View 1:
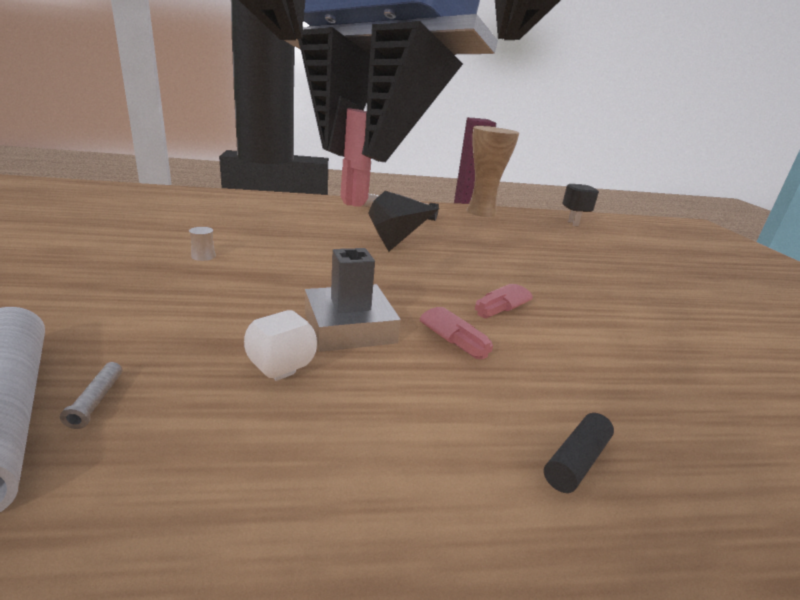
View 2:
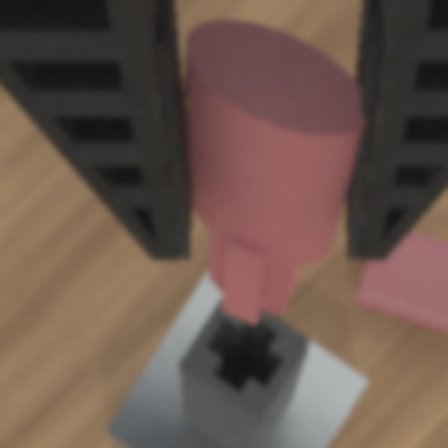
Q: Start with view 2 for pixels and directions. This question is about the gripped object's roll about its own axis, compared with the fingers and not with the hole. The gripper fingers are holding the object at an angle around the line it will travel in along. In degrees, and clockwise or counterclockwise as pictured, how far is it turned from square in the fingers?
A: 21 degrees, clockwise
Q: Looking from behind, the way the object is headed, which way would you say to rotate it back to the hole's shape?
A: Clockwise.
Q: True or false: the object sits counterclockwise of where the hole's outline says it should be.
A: True.
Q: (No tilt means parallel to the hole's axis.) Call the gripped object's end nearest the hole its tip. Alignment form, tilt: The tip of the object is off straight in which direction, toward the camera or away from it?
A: The tip is off straight by 2° toward the camera.
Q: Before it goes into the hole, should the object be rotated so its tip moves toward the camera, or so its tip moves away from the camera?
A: It should be rotated so its tip moves away from the camera.
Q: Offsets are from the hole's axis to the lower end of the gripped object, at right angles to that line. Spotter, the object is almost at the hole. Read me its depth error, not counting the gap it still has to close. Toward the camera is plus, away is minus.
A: +1.5 mm
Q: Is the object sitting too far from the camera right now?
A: No
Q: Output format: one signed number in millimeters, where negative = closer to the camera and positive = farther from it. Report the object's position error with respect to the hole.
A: -1.5
